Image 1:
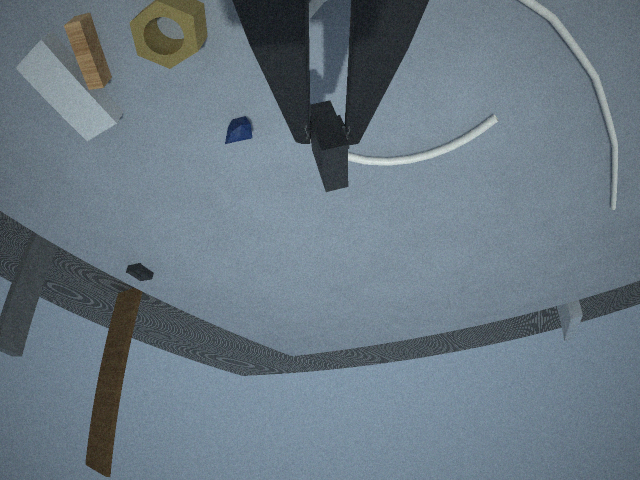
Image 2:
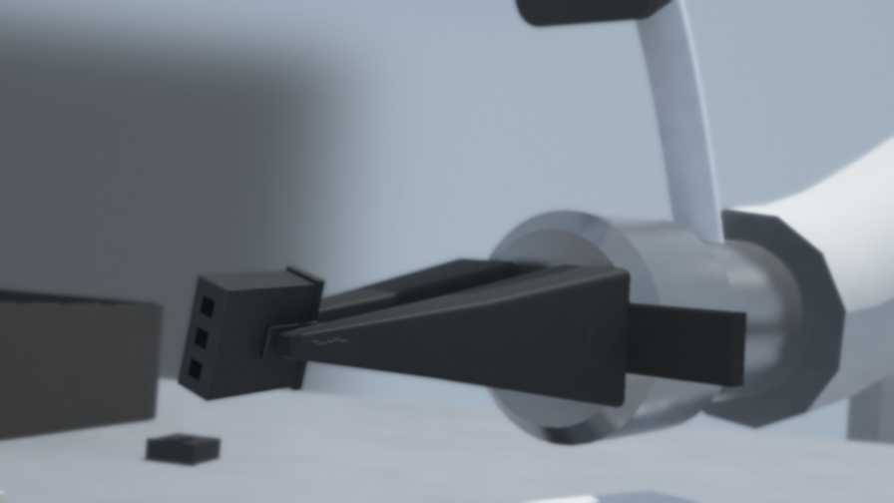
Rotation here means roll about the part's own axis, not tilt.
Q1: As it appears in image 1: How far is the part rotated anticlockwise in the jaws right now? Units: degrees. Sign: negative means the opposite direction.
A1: 16
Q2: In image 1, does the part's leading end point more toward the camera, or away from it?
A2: away
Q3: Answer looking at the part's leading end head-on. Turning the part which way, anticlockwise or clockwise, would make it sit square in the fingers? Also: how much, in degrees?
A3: anticlockwise, 16°
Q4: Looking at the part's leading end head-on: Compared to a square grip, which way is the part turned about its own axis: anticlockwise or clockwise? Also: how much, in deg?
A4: clockwise, 16°
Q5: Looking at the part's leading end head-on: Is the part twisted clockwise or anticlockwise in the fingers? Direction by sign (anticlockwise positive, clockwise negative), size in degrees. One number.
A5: -16
